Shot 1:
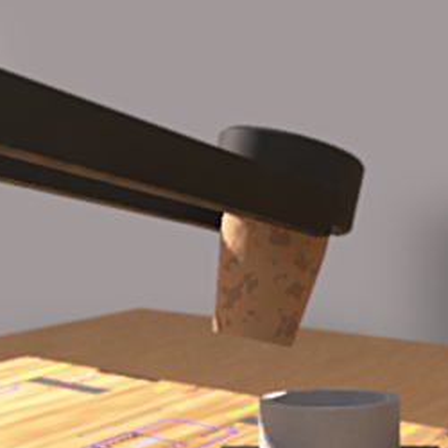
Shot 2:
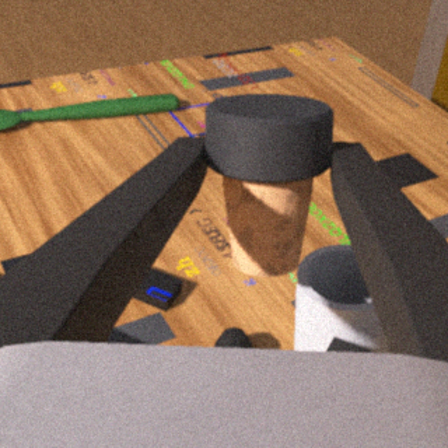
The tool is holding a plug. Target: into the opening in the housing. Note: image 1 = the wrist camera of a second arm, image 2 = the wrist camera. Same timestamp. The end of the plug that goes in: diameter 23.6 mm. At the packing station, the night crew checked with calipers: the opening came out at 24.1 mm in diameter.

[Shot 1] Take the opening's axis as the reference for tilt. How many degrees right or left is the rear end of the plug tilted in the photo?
13° right.
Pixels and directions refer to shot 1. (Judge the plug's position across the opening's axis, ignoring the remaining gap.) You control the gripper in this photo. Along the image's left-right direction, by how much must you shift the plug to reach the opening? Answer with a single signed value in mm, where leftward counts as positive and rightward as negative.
-16.2 mm
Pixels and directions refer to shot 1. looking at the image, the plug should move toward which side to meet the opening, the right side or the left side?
the right side
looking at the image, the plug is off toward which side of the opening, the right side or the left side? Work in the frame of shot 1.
the left side
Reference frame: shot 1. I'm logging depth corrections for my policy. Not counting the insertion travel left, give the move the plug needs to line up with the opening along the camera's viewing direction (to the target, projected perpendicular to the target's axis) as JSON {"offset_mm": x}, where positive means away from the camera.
{"offset_mm": -18.7}
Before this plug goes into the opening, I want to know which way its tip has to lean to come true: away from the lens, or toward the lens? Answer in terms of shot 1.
Away from the lens
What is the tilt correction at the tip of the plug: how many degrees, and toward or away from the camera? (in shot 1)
5° away from the camera
